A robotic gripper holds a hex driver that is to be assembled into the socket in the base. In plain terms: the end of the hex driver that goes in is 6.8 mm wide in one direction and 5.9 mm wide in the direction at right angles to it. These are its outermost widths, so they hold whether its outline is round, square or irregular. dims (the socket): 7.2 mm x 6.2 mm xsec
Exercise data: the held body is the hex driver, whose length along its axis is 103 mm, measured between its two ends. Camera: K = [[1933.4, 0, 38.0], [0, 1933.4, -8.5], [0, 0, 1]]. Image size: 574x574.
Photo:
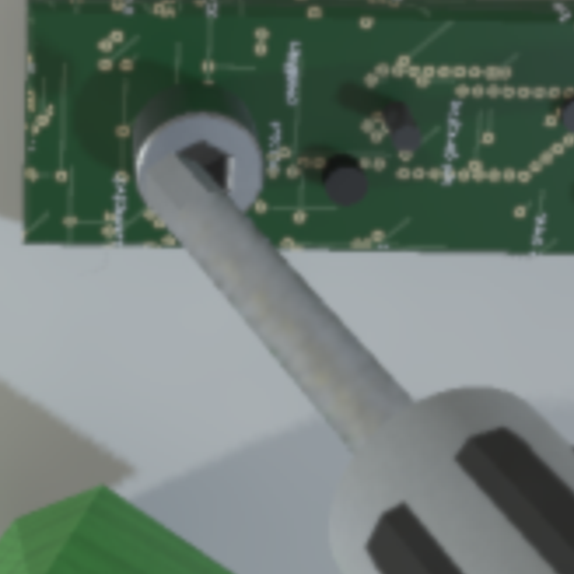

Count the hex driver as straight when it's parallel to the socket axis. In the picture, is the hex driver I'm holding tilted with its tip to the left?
Yes

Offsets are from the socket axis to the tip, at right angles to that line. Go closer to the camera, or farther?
Farther.

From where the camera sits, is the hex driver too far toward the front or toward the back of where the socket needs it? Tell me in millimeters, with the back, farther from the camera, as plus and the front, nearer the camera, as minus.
-3.4 mm

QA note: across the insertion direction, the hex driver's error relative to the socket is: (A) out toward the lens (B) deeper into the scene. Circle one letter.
A

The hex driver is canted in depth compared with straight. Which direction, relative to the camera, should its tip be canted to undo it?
Away from the camera

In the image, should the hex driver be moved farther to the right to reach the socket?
Yes

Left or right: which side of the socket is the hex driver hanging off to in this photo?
left

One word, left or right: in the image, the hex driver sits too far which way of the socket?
left
